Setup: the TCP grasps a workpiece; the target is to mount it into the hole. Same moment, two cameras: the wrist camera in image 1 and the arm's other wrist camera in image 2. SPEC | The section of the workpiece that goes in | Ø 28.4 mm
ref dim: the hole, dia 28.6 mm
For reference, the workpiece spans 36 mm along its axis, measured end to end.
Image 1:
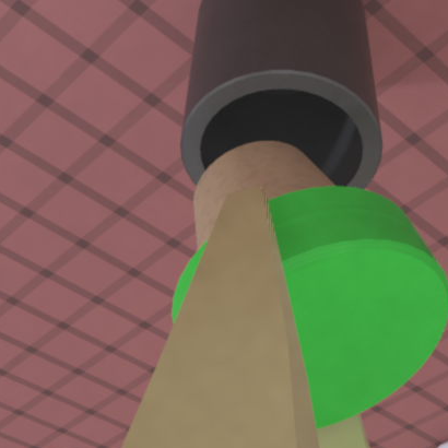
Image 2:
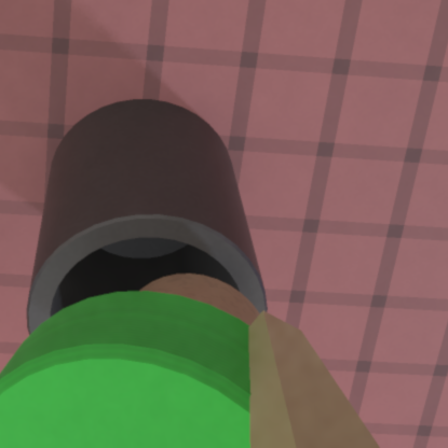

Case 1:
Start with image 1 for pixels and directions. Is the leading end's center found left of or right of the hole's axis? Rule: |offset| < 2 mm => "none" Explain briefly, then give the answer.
Leading end at (255, 192), hole at (281, 153)
Gap along the axis ≈ 5.1 mm
Pushed straight in, it lands at (255, 172)
Its miss has a component of 25.4 px left
Scale that way ≈ 5.62 px/mm
Offset = 25.4 / 5.62 = 4.5 mm
So: left
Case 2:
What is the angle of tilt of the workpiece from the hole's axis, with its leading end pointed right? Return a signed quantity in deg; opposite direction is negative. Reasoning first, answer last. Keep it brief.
Leading end at (255, 192)
30 mm back along its center line: (312, 316)
If it were straight, that would be at (250, 334)
The difference has a component of 62.3 px right
At about 6.75 px/mm, that's 62.3 / 6.75 = 9.2 mm
Its tail end leans asin(9.2 / 30) = 18° that way, so its leading end points left
So: -18
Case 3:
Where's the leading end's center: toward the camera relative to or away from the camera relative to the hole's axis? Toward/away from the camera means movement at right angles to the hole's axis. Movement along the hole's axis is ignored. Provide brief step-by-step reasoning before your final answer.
Image 1: leading end at (255, 192), hole at (281, 153)
Image 2: leading end at (194, 346), hole at (147, 319)
Let g be the gap along the axis, d the offset away from image 1's camera, and s the offset to the right in image 1
s ≈ -4.5 mm
In image 1 it looks 6.8 mm out along the axis: 0.67 g + 0.74 d + 0.02 s = 6.8
In image 2 it looks 3.9 mm out along the axis: 0.63 g - 0.45 d - 0.63 s = 3.9
Solving: g = 5.1 mm, d = 4.7 mm
So: away
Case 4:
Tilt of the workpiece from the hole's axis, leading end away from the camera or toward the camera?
away
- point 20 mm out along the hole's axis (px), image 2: (151, 426)
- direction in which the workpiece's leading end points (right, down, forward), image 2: [0.23, -0.17, 0.96]
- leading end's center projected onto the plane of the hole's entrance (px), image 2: (191, 322)
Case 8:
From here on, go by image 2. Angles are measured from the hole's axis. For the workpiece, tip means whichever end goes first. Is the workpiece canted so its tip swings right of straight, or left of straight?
Right
